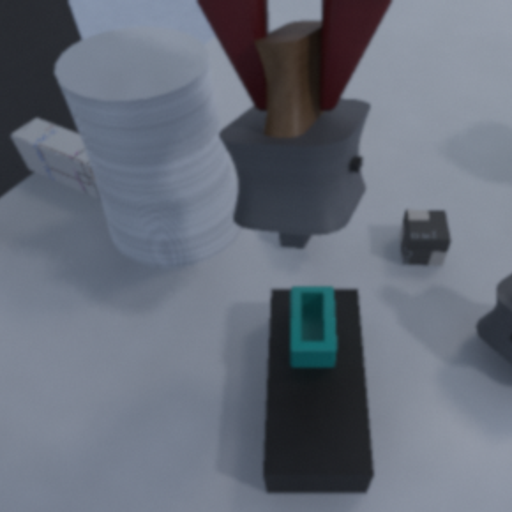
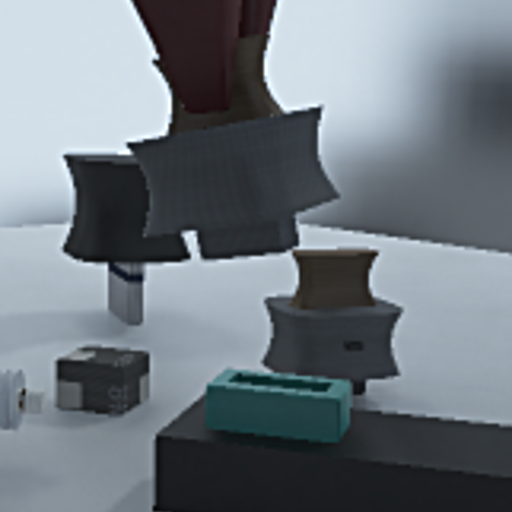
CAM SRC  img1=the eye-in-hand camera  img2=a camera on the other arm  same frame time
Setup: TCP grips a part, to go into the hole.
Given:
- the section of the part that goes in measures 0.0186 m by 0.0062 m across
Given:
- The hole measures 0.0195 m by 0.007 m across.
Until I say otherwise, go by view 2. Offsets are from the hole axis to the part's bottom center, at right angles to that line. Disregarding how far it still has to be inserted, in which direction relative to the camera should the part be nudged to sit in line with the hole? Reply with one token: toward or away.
away

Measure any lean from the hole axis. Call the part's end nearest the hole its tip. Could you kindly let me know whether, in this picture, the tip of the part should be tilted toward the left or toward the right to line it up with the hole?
The tip should be tilted toward the left.

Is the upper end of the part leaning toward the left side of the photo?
Yes

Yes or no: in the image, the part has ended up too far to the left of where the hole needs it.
Yes
